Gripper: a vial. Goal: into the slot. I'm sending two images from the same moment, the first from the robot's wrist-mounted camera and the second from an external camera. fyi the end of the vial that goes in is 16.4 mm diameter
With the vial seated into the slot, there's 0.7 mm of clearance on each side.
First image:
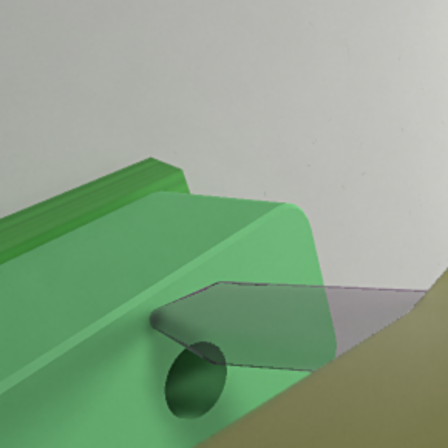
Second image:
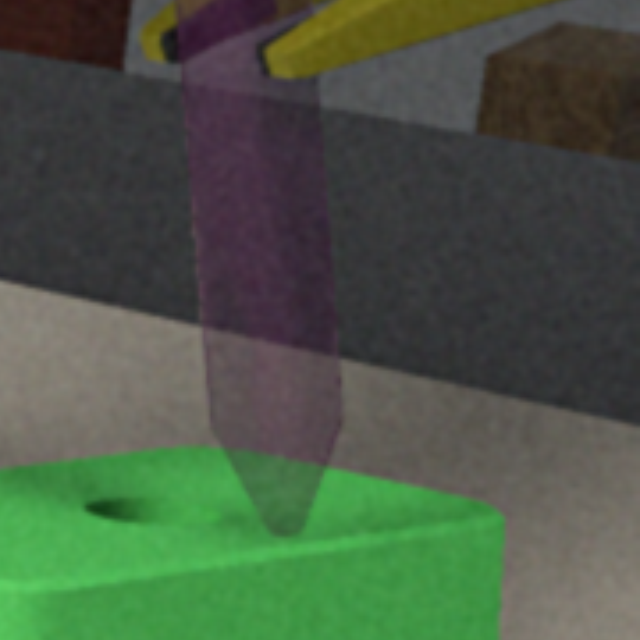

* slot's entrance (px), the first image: (197, 380)
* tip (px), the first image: (156, 318)
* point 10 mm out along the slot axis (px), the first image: (232, 389)
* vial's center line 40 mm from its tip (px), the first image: (342, 330)
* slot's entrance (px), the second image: (153, 511)
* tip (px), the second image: (285, 531)
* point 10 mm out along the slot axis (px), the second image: (156, 437)
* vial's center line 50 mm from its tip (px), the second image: (255, 156)
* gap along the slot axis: 0.5 mm
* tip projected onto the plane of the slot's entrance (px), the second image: (285, 535)
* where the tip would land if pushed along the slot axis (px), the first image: (154, 318)

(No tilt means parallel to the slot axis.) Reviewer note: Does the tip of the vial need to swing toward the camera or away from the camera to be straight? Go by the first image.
The tip needs to swing 7.0° away from the camera.

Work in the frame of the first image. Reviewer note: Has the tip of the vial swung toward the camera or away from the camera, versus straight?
The tip has swung 7.0° toward the camera.

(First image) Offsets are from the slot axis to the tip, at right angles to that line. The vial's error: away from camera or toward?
Toward the camera.

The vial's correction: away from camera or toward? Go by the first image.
Away from the camera.

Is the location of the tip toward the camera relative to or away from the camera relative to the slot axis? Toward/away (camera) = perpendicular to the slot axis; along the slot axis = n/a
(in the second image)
toward

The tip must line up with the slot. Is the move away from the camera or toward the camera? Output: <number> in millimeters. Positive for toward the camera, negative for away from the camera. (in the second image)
-10.2
